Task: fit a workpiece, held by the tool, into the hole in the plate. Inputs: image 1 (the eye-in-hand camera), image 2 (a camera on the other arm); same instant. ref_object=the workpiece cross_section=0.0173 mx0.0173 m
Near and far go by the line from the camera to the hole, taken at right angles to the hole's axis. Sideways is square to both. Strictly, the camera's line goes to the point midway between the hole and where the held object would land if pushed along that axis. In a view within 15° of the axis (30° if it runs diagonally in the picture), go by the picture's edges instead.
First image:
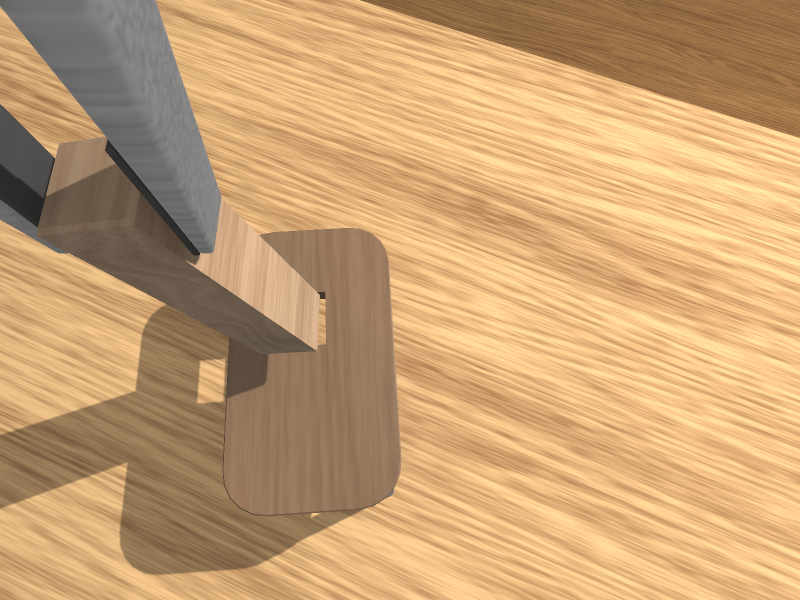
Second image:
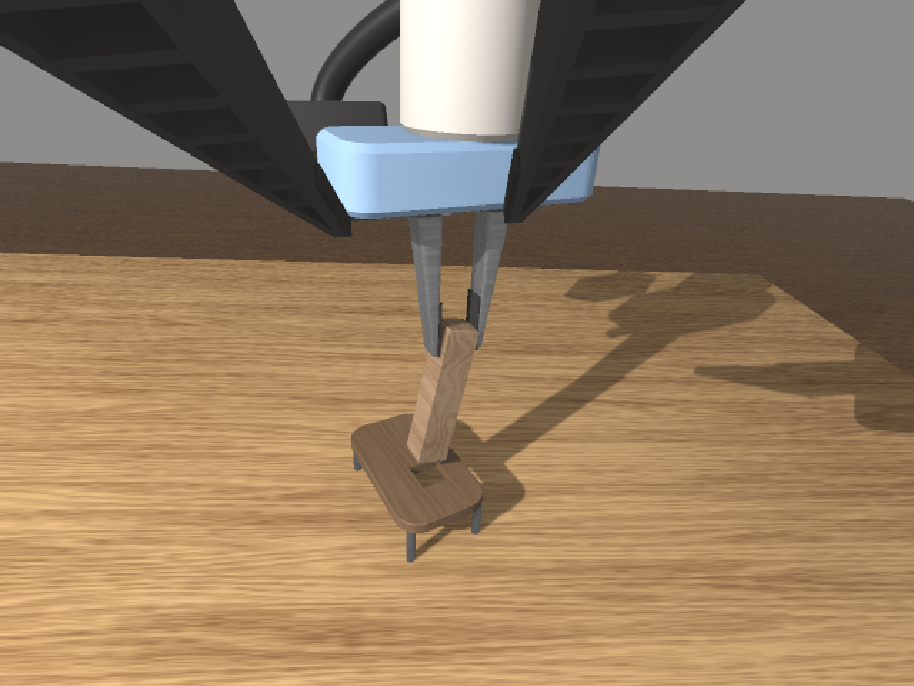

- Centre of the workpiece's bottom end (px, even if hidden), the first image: (292, 325)
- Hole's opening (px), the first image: (297, 319)
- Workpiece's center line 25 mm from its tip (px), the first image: (254, 297)
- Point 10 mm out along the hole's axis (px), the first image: (291, 308)
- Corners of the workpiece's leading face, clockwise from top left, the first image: (269, 302), (318, 298), (315, 349), (265, 351)
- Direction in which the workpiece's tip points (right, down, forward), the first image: [0.20, 0.33, 0.92]
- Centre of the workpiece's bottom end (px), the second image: (425, 453)
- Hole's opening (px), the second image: (430, 473)
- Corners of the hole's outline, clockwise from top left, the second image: (409, 468), (436, 458), (451, 477), (423, 488)
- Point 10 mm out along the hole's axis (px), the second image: (430, 459)
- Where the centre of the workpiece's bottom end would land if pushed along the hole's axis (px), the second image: (425, 467)
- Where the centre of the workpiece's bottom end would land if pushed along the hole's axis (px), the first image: (298, 335)
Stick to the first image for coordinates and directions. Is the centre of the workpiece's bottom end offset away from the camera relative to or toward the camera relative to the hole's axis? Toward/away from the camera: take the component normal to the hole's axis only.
Toward
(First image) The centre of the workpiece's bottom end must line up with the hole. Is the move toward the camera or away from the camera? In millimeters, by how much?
4.8 mm away
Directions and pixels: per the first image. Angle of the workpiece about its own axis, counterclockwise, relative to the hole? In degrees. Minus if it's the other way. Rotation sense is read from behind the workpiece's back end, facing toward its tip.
-3.7
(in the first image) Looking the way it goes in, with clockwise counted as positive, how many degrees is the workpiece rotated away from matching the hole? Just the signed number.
+3.7
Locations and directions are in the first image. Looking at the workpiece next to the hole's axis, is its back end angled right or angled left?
Left
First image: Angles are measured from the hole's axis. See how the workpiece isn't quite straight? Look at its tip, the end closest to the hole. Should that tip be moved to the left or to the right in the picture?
Left
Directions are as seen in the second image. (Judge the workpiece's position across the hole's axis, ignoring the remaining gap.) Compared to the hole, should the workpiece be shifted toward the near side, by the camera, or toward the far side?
Toward the near side, 4.6 mm.
